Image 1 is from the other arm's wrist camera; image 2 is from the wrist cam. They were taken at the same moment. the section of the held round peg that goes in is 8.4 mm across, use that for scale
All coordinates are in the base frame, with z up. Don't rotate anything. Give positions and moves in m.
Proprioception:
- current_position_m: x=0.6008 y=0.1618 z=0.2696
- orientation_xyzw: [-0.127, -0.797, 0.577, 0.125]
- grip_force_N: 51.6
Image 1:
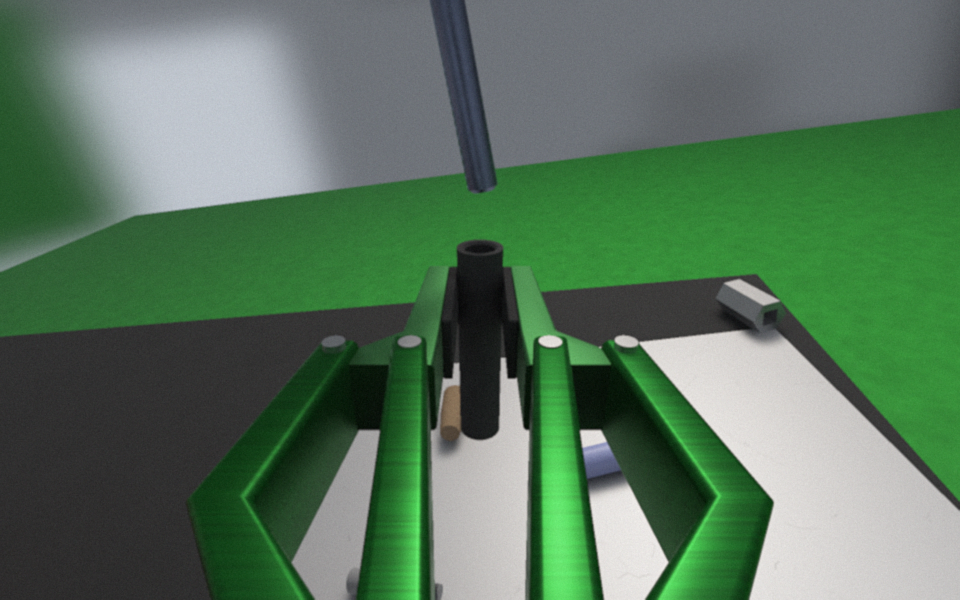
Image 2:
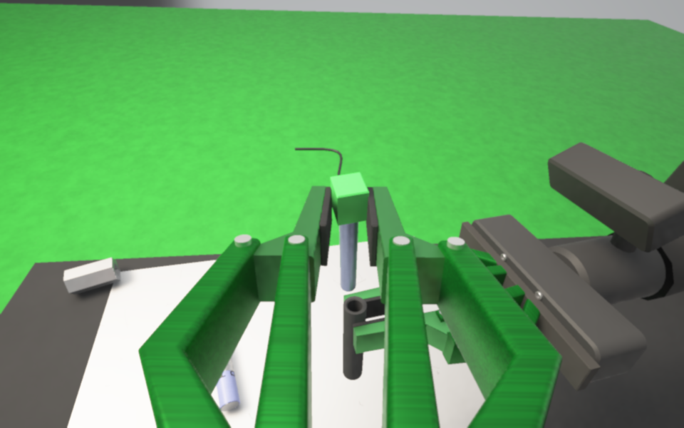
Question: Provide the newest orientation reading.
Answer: [-0.127, -0.797, 0.577, 0.125]
